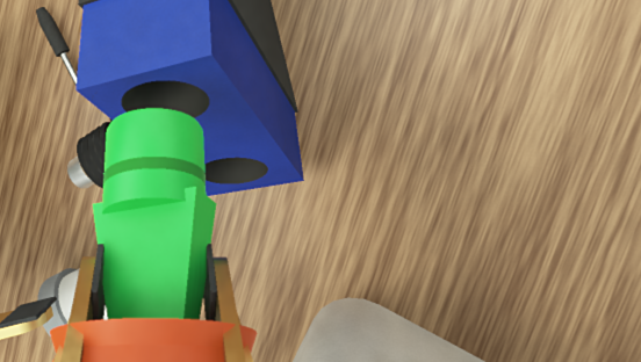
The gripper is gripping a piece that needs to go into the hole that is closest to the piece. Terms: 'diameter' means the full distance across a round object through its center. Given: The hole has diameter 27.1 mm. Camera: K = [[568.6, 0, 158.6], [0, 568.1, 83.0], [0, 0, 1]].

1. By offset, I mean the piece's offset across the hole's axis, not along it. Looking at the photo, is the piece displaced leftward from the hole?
Yes
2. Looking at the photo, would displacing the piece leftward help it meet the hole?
No
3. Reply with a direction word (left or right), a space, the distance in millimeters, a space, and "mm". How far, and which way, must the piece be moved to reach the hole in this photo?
right 3 mm
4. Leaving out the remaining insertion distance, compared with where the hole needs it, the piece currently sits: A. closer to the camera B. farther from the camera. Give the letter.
A
